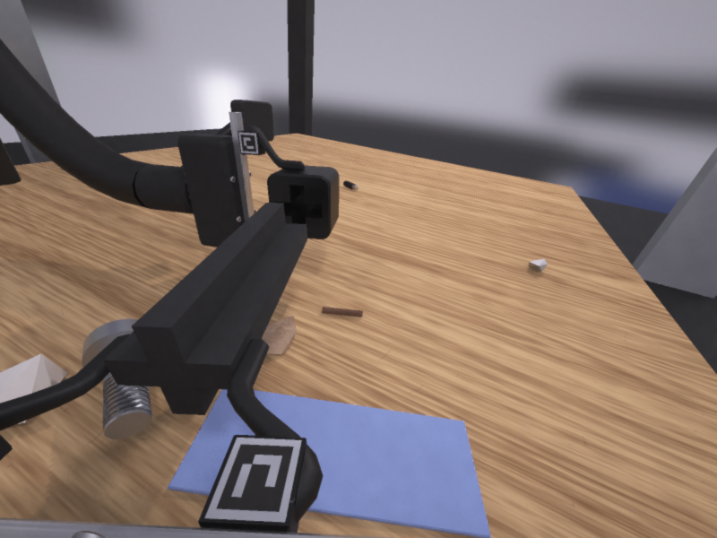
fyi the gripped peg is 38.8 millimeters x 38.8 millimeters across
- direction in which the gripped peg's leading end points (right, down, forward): [0.03, -0.49, 0.87]

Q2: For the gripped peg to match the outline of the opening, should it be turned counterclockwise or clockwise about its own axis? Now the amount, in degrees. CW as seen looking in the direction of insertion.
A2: clockwise, 1 degree

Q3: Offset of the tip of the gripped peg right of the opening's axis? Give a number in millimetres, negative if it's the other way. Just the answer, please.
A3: -1.1
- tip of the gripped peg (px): (278, 231)
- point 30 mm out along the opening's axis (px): (286, 221)

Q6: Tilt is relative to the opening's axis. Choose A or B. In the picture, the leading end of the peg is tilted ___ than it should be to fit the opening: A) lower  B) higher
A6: B

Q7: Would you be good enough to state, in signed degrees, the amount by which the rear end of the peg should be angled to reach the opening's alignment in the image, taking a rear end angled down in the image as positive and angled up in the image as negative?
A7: -2°
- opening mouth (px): (298, 209)
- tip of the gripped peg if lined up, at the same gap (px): (279, 228)

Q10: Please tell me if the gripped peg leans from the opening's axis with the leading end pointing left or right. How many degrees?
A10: left, 3 degrees

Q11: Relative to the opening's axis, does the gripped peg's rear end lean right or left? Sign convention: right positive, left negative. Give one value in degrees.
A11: 3
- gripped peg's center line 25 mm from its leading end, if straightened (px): (264, 245)
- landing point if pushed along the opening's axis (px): (296, 212)

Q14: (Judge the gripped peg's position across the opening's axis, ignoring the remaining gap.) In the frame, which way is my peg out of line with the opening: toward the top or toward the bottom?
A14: bottom

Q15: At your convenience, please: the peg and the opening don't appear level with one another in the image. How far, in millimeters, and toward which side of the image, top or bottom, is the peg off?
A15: Toward the bottom, 2.0 mm
